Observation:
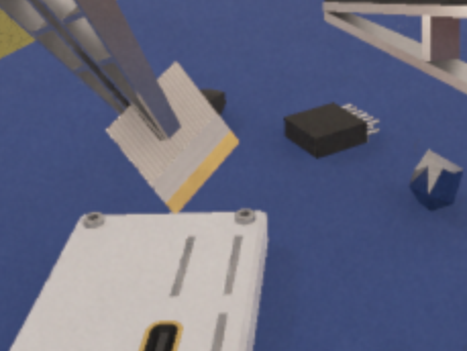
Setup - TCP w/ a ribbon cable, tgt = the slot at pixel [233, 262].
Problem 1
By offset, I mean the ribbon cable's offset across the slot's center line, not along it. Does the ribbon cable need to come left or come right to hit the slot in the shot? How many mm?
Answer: Right, 4.9 mm

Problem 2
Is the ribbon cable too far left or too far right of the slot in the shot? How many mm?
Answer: Left, 4.9 mm

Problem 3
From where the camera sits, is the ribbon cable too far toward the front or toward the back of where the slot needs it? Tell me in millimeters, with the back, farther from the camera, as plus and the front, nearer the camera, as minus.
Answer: +1.5 mm

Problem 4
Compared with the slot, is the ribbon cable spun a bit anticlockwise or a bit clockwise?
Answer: clockwise

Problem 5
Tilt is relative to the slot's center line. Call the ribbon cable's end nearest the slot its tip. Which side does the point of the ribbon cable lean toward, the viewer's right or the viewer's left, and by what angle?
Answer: The viewer's right, 32°
